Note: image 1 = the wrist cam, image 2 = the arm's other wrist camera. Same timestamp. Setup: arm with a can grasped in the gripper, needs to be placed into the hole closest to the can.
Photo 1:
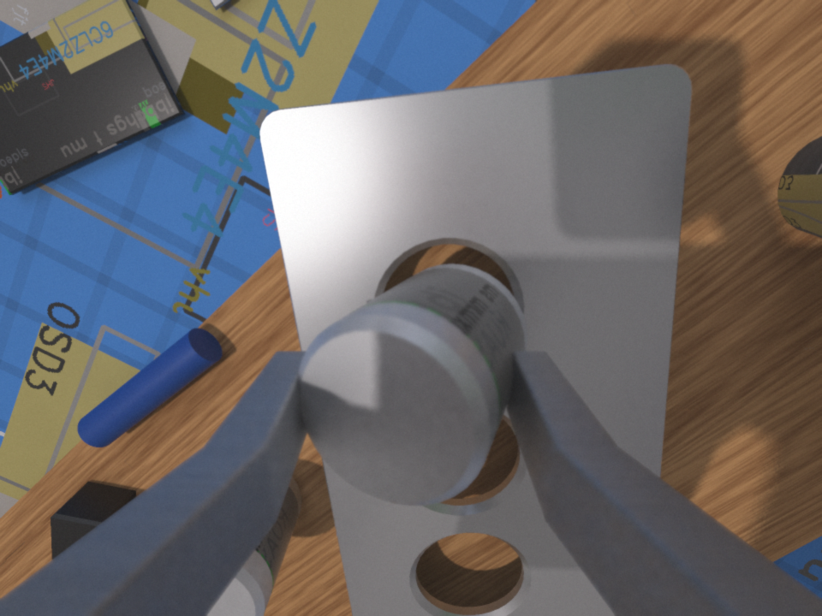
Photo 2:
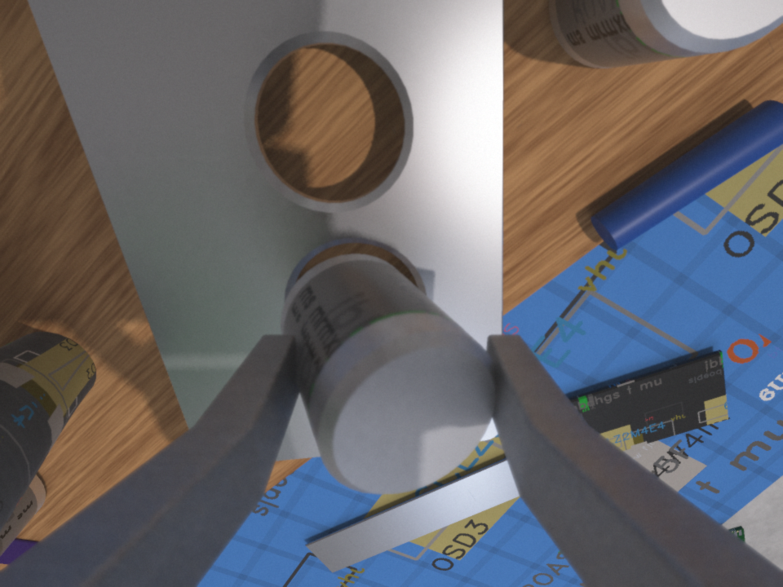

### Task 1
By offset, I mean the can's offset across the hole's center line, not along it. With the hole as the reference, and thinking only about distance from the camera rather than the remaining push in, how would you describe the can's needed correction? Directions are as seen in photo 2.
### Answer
Further from the camera
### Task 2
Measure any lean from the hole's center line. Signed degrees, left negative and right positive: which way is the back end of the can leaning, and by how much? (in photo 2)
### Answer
+20°
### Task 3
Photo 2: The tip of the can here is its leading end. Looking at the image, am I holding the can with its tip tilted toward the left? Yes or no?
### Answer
Yes
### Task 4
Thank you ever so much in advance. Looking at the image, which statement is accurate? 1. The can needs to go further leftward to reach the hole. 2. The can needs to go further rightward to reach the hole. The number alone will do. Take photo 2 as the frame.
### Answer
2
